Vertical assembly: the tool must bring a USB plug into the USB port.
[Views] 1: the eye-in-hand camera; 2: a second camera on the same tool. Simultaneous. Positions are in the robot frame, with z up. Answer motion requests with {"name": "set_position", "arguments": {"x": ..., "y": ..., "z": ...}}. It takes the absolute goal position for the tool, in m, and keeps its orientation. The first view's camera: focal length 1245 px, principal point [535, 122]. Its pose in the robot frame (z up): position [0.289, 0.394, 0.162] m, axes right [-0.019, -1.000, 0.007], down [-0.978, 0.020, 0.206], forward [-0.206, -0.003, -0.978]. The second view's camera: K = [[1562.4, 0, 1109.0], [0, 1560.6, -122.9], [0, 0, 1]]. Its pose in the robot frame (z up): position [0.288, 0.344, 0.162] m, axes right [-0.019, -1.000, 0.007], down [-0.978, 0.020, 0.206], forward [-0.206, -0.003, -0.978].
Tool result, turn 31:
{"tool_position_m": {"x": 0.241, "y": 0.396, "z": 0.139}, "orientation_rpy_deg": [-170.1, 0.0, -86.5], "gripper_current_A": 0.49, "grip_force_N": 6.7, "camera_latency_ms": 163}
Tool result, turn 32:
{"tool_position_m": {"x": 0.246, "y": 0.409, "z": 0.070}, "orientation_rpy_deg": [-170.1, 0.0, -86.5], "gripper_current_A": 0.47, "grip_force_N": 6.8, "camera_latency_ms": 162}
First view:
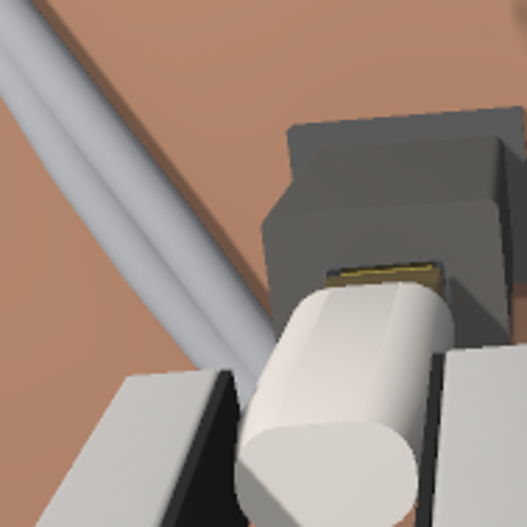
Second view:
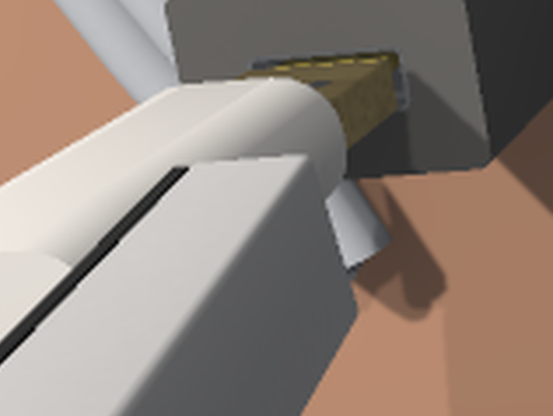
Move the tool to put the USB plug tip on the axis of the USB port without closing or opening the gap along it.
{"name": "set_position", "arguments": {"x": 0.246, "y": 0.409, "z": 0.070}}
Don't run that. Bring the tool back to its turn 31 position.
{"name": "set_position", "arguments": {"x": 0.241, "y": 0.396, "z": 0.139}}
